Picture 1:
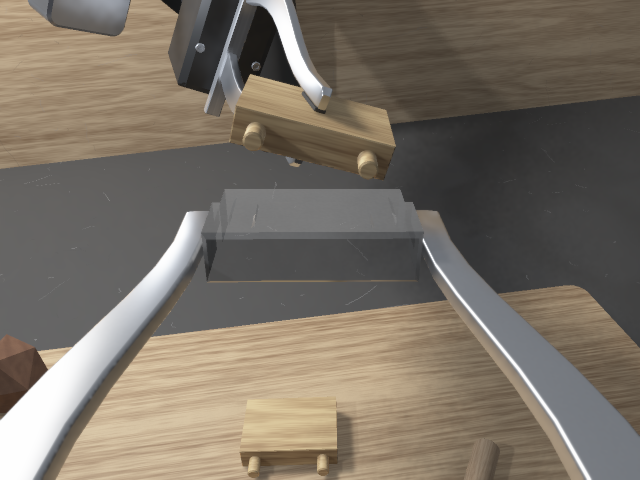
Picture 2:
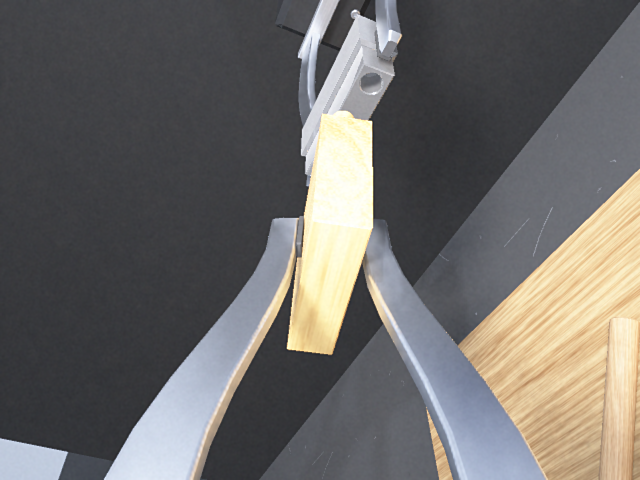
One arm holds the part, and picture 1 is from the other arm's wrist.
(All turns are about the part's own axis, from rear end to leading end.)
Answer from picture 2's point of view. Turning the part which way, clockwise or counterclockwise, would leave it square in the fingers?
Counterclockwise

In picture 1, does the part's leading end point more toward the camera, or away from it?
Toward
